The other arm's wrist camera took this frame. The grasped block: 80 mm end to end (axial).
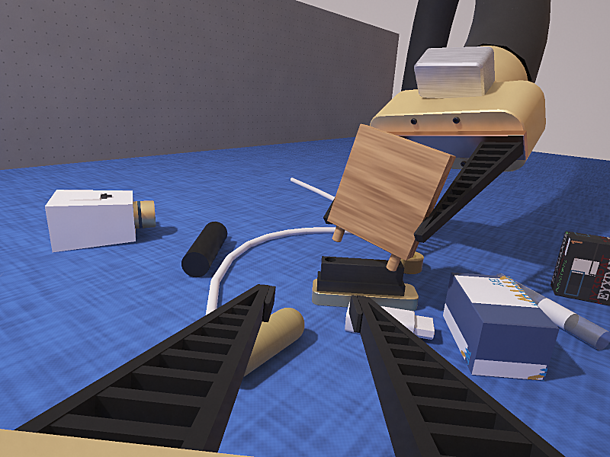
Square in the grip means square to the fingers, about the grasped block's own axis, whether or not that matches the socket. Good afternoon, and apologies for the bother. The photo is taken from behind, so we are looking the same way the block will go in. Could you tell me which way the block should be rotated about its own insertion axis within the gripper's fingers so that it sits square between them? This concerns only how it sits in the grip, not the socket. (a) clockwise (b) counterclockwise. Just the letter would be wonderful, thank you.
a
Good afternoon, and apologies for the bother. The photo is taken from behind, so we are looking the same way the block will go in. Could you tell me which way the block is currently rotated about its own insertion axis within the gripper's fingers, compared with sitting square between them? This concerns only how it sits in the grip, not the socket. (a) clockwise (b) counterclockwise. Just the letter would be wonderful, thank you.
b
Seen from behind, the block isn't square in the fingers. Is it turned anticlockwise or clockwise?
anticlockwise
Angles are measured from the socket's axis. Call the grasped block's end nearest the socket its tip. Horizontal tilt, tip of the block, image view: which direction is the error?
Left
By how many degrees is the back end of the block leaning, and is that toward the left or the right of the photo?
14°, toward the right.
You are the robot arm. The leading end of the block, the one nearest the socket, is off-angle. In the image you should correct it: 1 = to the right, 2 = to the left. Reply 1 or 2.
1
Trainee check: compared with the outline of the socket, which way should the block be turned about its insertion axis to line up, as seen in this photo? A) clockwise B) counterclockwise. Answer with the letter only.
B
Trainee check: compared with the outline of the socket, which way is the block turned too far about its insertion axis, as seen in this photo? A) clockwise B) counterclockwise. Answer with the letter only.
A
